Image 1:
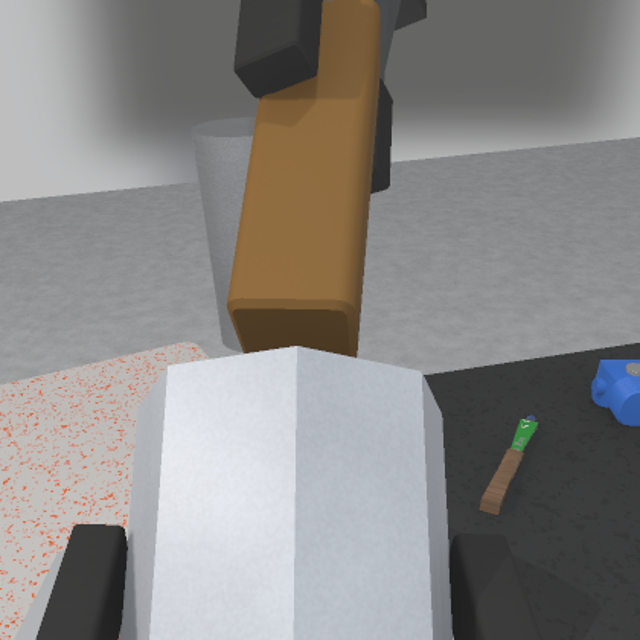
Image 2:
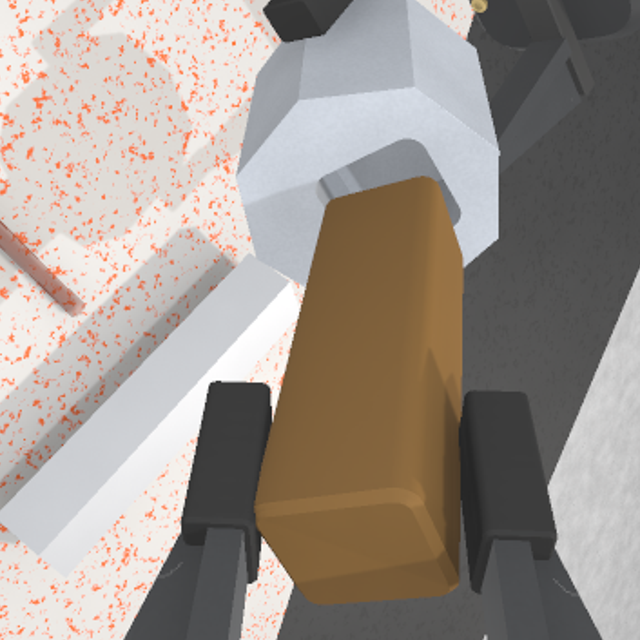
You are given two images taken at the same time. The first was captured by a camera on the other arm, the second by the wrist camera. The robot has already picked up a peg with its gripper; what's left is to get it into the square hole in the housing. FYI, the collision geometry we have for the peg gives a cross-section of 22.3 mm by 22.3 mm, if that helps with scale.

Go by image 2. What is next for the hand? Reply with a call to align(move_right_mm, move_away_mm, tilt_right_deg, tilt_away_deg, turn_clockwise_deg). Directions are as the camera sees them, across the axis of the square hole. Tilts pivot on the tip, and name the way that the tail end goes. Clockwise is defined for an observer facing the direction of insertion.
align(-1.0, 1.6, 5, 3, -9)
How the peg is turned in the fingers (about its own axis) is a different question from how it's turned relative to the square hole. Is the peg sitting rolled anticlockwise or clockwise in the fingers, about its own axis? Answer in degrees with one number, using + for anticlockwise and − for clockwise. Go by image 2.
22
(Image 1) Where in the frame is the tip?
(294, 338)
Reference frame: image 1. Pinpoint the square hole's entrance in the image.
(287, 403)
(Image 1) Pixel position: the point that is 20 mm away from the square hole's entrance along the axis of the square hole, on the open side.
(288, 303)
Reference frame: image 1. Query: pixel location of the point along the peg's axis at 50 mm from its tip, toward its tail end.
(319, 125)
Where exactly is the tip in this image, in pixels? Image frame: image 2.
(395, 232)
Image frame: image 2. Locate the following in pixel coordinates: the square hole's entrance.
(388, 202)
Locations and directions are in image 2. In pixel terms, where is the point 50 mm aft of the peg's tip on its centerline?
(371, 425)
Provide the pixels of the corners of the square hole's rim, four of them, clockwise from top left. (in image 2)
(307, 183), (416, 131), (467, 221), (364, 264)
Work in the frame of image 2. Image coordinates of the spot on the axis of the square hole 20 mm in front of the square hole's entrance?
(391, 265)
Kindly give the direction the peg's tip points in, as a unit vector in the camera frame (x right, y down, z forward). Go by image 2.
[0.14, -0.64, 0.75]
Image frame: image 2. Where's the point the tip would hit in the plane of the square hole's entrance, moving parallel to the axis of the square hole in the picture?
(393, 195)
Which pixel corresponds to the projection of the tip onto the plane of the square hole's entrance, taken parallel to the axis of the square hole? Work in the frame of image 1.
(293, 400)
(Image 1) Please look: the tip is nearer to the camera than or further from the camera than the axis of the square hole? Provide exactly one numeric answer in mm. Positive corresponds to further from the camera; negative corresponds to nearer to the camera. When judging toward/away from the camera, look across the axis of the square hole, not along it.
-2
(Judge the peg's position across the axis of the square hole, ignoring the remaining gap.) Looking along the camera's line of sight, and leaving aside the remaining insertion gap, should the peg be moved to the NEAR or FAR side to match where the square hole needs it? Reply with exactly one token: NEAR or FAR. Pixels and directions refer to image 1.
FAR
